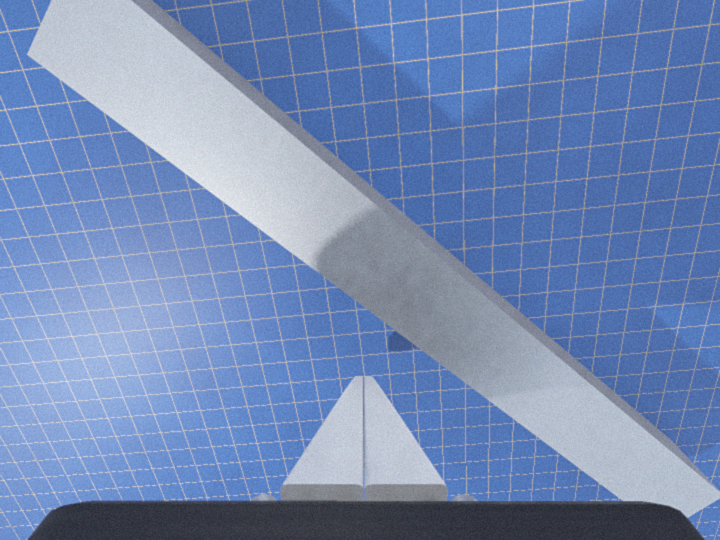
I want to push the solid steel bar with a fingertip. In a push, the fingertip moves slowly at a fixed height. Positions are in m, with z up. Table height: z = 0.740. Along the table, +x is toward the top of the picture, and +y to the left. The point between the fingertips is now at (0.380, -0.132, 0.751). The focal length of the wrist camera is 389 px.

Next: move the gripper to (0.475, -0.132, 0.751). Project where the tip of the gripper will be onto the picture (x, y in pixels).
(365, 24)

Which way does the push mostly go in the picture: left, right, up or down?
up

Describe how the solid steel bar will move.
It slides, and turns clockwise by about 25° (seen from above).
